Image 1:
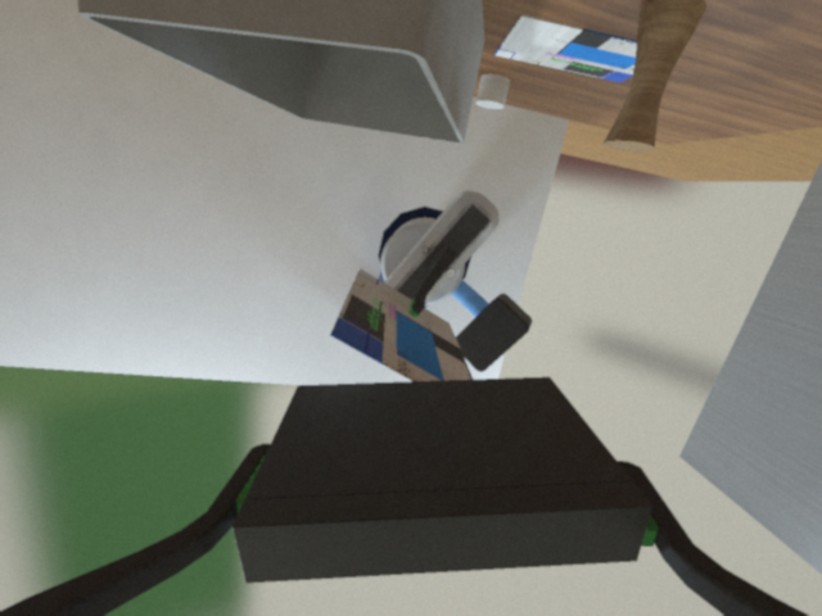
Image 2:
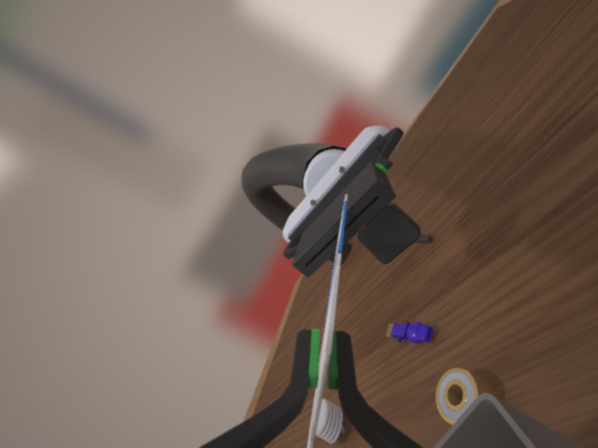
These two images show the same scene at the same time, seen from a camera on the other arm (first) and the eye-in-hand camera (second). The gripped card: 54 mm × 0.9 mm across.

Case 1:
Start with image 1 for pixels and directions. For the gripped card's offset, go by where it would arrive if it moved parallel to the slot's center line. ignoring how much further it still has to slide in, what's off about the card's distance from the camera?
it's too close
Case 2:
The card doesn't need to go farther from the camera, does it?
Yes, it does.
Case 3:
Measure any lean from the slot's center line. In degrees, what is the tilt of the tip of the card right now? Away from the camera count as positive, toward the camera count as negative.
-2°
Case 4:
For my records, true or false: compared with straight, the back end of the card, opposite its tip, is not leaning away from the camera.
False
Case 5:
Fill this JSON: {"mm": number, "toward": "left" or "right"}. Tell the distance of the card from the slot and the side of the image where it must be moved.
{"mm": 2.1, "toward": "right"}
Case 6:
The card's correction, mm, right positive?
2.1 mm
